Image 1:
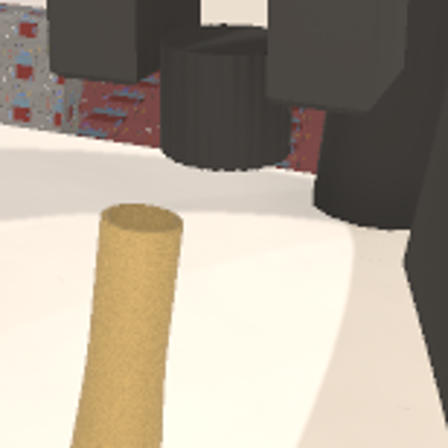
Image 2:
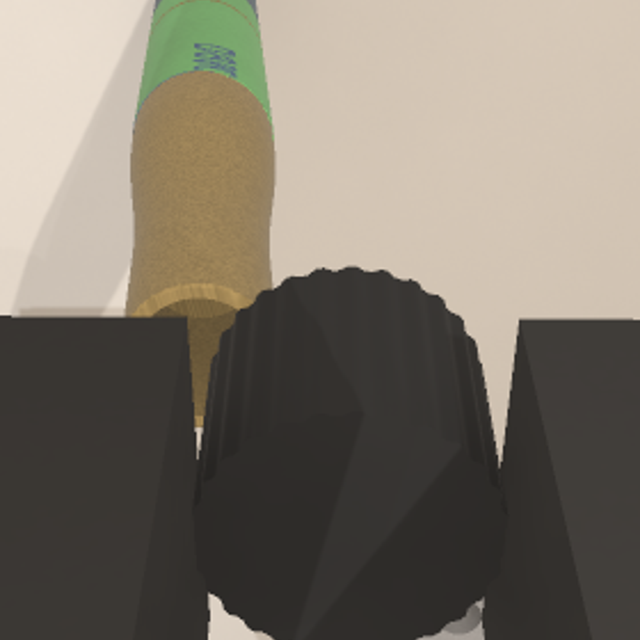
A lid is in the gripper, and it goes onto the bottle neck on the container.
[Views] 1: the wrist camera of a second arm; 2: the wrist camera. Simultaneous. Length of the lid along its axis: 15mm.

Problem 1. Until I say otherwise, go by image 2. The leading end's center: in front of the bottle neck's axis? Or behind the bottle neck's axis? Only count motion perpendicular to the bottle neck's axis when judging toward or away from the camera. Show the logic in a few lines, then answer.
Image 2: leading end at (345, 389), bottle neck at (199, 359)
Image 1: leading end at (225, 148), bottle neck at (142, 217)
Let g be the gap along the axis, d the offset away from image 2's camera, and s the offset to the right in image 2
s ≈ 10.0 mm
In image 2 it looks 1.7 mm out along the axis: 0.45 g + 0.89 d - 0.11 s = 1.7
In image 1 it looks 10.7 mm out along the axis: 0.94 g - 0.33 d - 0.12 s = 10.7
Solving: g = 11.7 mm, d = -2.8 mm
So: In front
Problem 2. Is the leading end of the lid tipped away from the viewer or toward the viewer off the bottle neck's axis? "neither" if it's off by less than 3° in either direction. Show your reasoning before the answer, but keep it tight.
Leading end at (345, 389)
10 mm back along its center line: (347, 483)
If it were straight, that would be at (360, 469)
The difference has a component of 13.5 px away from the viewer
At about 14.28 px/mm, that's 13.5 / 14.28 = 0.9 mm
Its back end leans asin(0.9 / 10) = 5° that way, so its leading end points toward the viewer
So: Toward
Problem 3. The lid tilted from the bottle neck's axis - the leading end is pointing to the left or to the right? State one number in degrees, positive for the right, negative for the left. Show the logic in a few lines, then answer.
Leading end at (345, 389)
10 mm back along its center line: (347, 483)
If it were straight, that would be at (360, 469)
The difference has a component of 13.6 px to the left
At about 16.85 px/mm, that's 13.6 / 16.85 = 0.8 mm
Its back end leans asin(0.8 / 10) = 5° that way, so its leading end points to the right
So: 5
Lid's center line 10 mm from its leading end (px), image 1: (227, 77)
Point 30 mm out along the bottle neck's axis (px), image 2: (195, 608)
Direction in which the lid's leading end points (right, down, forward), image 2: [0.00, -0.66, 0.75]
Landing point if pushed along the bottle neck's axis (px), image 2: (331, 313)
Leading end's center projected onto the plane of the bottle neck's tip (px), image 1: (214, 227)
